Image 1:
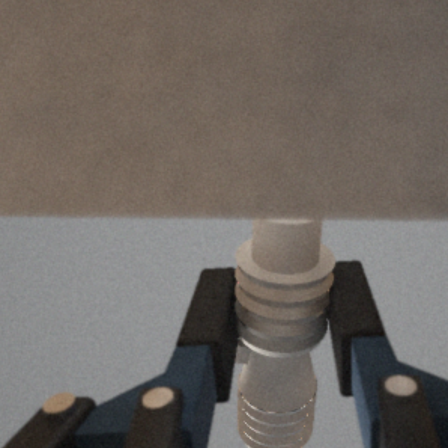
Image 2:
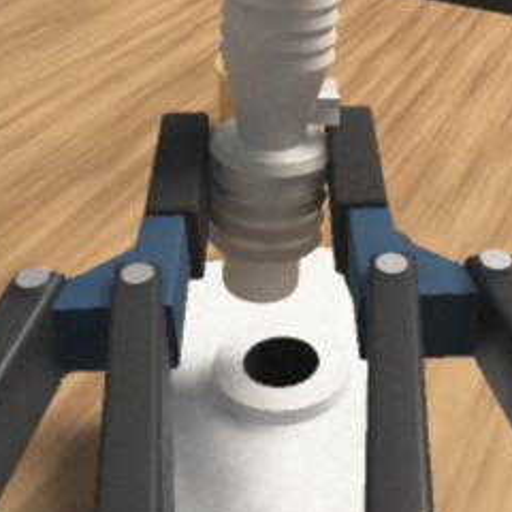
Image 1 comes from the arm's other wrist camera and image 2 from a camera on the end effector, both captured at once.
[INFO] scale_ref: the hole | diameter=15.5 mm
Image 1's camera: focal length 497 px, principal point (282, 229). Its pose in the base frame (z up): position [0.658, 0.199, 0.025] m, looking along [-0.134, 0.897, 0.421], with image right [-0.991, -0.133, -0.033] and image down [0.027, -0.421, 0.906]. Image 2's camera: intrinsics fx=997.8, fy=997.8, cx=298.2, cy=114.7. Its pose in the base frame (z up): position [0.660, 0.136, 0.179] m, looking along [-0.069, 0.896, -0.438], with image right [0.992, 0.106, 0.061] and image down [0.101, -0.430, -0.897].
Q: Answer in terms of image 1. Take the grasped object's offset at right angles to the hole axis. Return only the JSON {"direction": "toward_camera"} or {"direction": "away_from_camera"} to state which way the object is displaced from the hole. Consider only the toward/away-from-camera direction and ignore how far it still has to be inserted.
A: {"direction": "away_from_camera"}
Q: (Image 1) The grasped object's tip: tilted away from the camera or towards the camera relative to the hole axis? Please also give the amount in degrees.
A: towards, 3 degrees
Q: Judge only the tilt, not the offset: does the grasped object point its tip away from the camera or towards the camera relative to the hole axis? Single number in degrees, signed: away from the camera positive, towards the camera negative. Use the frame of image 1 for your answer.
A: -3
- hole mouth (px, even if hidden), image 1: (265, 128)
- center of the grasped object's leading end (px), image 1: (288, 209)
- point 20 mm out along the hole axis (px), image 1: (272, 223)
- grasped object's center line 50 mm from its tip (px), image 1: (277, 387)
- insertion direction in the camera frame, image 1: [-0.06, -0.91, -0.41]
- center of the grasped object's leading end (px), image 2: (260, 282)
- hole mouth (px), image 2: (281, 361)
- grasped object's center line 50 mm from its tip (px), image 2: (277, 40)
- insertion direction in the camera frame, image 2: [0.03, 0.89, 0.45]
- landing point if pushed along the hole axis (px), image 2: (264, 354)
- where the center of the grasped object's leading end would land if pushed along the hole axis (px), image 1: (283, 124)
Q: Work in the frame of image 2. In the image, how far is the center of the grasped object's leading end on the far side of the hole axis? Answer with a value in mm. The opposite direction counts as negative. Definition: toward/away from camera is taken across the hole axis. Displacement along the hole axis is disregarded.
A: 2.3
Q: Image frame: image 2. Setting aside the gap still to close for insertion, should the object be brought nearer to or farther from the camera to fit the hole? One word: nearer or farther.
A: nearer
